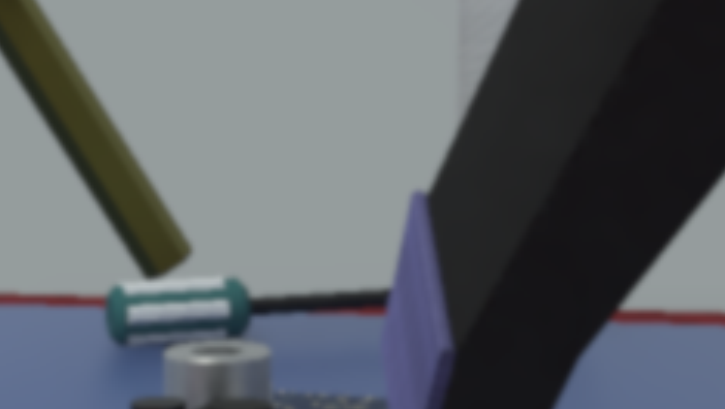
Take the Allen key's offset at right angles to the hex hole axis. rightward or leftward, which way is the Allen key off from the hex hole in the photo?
leftward
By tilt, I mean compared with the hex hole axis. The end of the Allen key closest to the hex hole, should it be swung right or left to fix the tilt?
It should be swung left.
